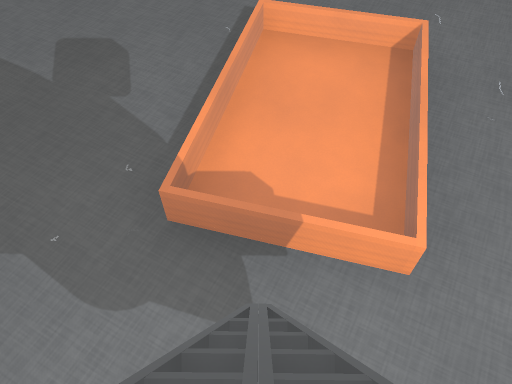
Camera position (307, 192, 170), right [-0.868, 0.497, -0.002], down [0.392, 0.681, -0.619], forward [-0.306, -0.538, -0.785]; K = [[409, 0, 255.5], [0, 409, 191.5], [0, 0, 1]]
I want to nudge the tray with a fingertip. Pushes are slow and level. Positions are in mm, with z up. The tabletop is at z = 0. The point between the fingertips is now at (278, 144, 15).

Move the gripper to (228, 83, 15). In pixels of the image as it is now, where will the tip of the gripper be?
(285, 173)

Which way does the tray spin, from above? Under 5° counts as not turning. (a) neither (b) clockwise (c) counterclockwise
a

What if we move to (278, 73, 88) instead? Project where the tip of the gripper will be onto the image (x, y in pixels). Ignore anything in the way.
(154, 68)

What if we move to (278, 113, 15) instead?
(222, 264)
